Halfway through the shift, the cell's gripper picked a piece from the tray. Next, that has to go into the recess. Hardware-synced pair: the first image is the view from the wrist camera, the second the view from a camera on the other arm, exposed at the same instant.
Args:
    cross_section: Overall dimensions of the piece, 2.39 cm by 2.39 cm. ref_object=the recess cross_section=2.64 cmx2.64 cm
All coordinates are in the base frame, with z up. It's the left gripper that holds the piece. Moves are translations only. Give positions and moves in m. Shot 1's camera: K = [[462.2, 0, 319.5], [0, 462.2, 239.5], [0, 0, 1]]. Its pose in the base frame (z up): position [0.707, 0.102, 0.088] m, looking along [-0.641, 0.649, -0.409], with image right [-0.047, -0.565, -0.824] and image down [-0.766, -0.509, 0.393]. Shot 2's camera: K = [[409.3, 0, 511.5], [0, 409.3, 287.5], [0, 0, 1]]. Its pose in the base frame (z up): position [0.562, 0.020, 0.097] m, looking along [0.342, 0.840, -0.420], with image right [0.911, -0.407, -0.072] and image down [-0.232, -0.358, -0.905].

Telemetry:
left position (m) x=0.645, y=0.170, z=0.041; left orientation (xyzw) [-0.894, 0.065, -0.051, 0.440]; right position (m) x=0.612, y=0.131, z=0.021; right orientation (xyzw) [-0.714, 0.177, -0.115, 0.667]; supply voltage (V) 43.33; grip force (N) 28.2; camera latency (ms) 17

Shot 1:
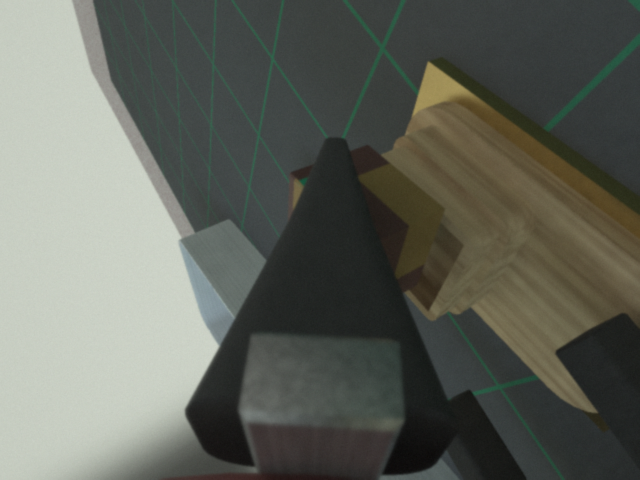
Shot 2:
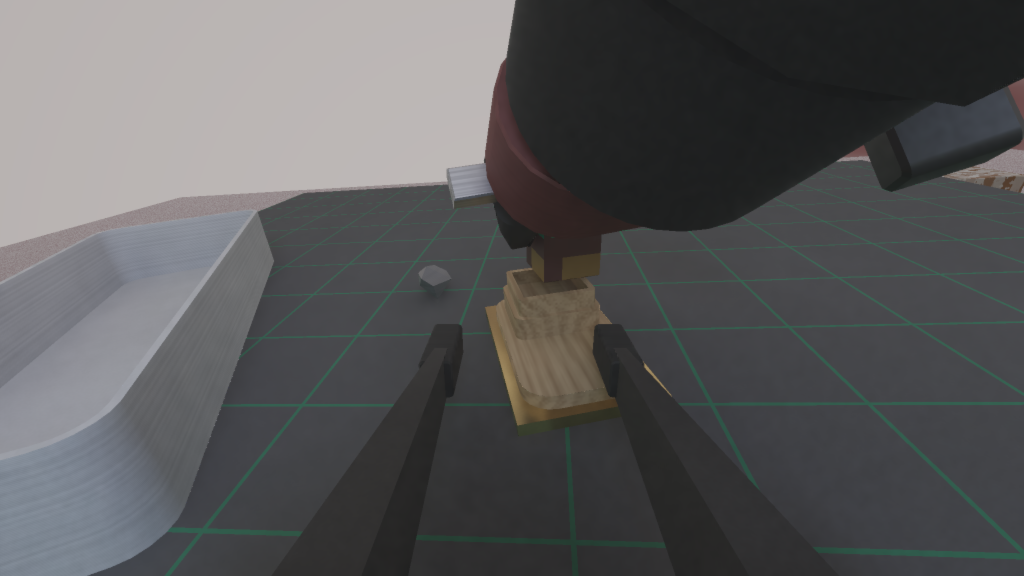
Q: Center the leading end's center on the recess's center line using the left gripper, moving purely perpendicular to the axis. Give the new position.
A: x=0.637, y=0.168, z=0.041
